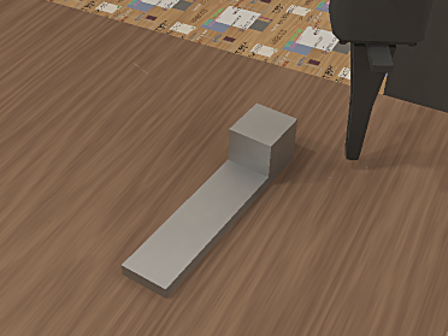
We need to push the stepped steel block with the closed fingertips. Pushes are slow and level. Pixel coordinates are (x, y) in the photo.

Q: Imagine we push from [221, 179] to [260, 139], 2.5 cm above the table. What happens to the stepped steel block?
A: It slides along with almost no turn.
